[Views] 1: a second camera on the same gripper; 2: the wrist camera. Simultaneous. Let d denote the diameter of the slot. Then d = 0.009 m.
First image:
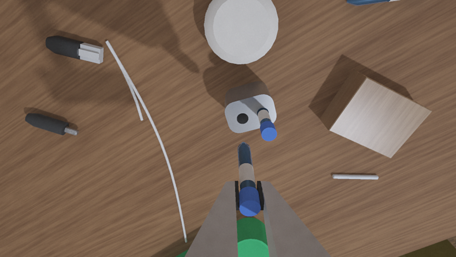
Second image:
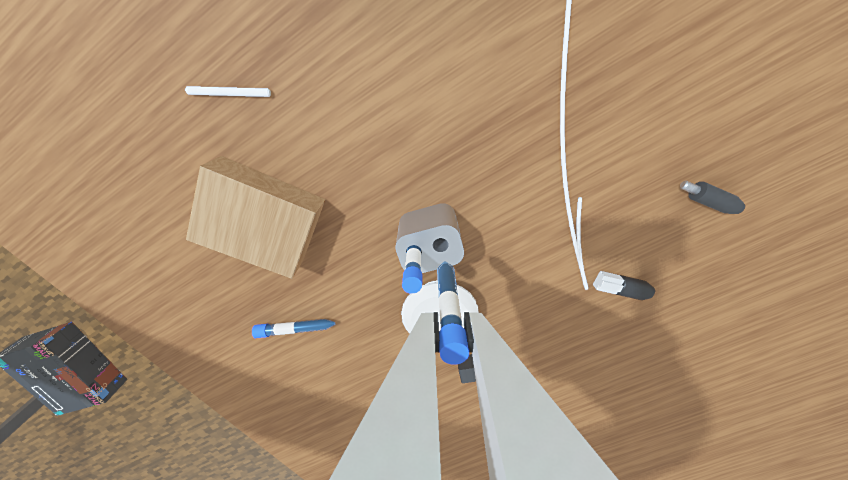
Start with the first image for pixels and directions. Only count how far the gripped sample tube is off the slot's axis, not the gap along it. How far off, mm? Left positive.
1.5 mm
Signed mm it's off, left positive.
1.5 mm
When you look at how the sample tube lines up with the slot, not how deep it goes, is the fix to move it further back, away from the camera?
No
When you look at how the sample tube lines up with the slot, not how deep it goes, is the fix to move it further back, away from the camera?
No
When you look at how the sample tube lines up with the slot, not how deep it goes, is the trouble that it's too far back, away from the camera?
Yes
